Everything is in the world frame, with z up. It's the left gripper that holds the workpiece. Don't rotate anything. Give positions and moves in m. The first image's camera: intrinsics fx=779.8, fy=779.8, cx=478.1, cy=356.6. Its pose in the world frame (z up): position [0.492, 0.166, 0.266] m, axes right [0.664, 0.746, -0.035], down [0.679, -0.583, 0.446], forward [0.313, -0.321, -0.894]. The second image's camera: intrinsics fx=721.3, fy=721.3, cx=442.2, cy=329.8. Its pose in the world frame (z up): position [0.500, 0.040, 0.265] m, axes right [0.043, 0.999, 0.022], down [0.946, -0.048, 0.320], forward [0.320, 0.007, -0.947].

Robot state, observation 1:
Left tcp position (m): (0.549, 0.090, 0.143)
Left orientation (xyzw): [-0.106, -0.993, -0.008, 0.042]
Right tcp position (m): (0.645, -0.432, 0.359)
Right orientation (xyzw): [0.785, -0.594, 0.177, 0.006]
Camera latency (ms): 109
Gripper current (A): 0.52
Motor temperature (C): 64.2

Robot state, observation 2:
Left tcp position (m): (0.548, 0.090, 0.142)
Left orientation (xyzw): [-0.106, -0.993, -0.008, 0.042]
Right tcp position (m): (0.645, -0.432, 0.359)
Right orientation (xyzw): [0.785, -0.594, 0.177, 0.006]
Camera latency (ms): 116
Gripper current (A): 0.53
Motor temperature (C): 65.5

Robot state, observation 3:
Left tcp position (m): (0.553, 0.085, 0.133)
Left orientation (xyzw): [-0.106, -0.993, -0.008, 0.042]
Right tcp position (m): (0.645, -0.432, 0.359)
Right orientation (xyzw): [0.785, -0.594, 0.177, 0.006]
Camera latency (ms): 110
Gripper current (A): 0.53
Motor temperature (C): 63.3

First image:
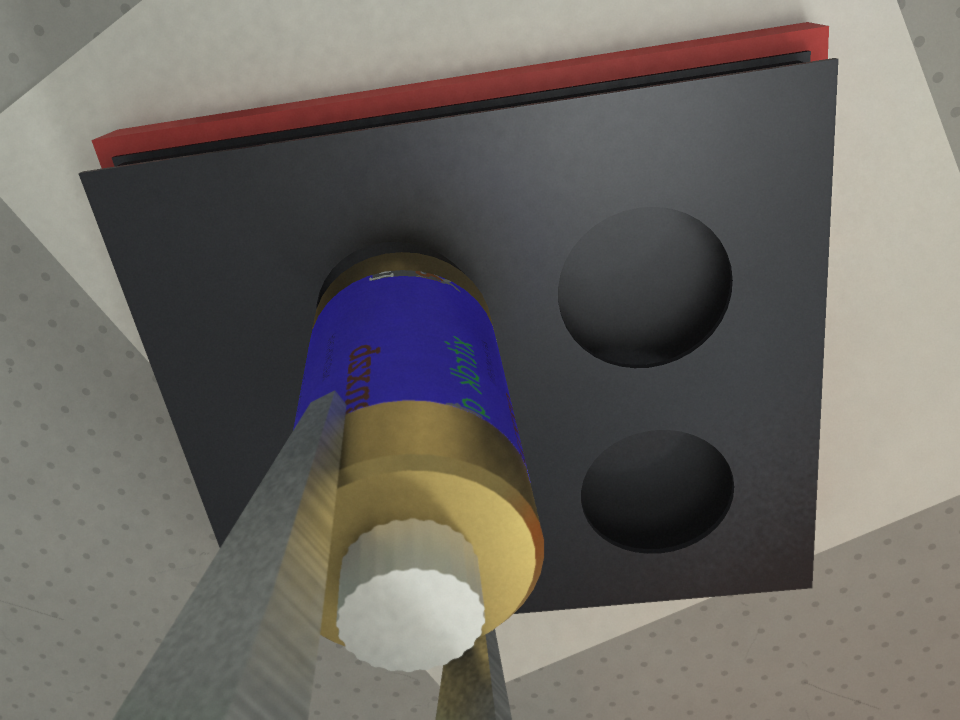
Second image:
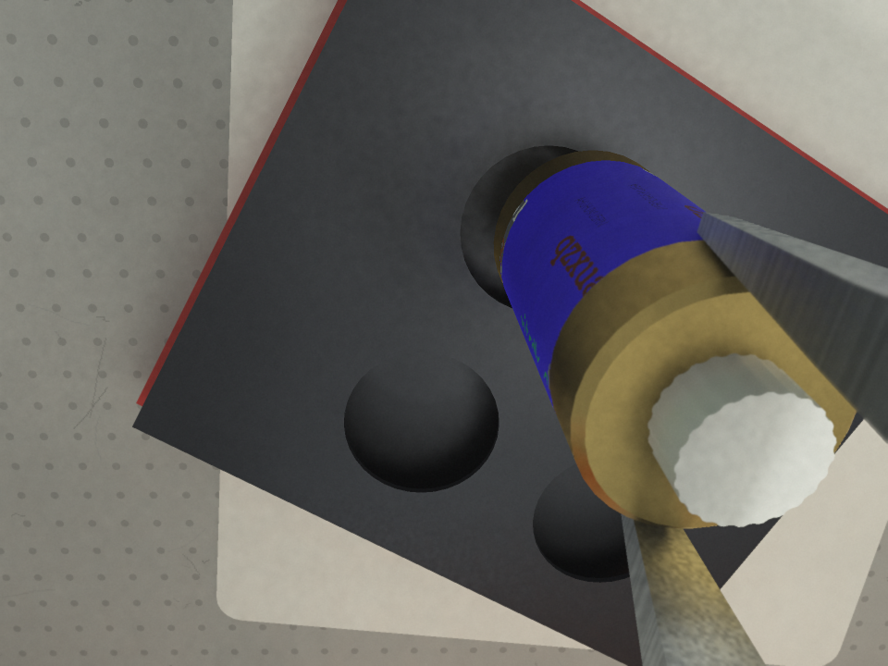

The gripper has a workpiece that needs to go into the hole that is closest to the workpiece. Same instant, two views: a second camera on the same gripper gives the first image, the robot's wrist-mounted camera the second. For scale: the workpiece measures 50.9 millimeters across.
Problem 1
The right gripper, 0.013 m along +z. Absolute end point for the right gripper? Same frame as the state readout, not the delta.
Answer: (0.645, -0.432, 0.372)
